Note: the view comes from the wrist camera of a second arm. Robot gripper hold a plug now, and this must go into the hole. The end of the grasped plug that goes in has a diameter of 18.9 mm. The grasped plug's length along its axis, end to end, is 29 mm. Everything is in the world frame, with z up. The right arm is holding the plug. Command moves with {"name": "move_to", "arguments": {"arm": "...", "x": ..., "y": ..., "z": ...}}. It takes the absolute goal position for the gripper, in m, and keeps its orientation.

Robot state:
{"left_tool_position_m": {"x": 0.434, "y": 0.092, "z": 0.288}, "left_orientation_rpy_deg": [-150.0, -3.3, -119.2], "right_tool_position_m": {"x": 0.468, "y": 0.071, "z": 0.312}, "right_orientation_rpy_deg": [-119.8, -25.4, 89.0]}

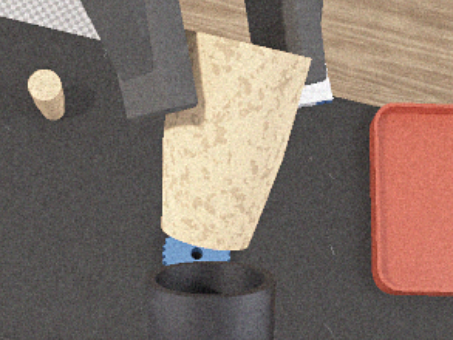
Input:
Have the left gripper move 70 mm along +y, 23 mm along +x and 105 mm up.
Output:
{"name": "move_to", "arguments": {"arm": "left", "x": 0.457, "y": 0.162, "z": 0.393}}
